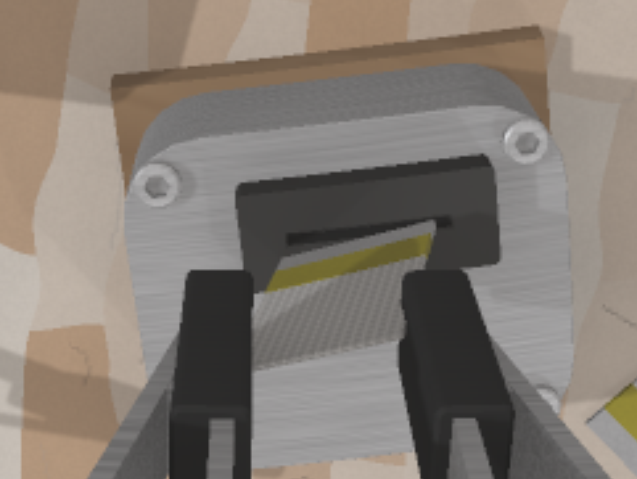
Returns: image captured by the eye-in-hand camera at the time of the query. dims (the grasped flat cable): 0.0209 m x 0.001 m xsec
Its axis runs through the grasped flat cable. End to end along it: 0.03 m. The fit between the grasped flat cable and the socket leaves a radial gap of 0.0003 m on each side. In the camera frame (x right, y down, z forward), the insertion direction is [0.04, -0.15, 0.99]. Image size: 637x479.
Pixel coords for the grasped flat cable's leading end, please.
(358, 243)
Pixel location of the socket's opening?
(370, 231)
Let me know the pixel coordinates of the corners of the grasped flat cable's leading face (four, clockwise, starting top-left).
(282, 257), (433, 219), (436, 226), (285, 264)
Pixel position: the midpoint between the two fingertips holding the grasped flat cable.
(326, 319)
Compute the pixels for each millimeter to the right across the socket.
7.7
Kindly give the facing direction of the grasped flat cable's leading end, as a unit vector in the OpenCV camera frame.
[0.27, -0.19, 0.95]
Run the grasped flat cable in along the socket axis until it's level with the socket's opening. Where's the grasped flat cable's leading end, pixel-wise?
(356, 235)
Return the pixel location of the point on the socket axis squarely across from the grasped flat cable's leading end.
(371, 239)
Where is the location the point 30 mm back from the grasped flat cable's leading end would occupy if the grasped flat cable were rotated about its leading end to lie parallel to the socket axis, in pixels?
(377, 348)
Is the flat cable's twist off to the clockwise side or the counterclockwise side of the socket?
counterclockwise
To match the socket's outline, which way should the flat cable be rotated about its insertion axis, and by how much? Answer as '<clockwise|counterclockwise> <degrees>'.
clockwise 14
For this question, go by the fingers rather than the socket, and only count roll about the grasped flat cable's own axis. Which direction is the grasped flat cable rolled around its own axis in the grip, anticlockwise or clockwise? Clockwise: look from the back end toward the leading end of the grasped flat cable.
Anticlockwise
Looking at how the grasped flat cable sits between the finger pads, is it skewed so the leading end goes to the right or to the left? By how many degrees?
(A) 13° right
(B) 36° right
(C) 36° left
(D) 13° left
A
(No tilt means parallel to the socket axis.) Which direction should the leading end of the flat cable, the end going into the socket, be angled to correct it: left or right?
left
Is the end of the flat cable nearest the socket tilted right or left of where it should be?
right
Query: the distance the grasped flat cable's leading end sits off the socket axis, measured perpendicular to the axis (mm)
1.8 mm
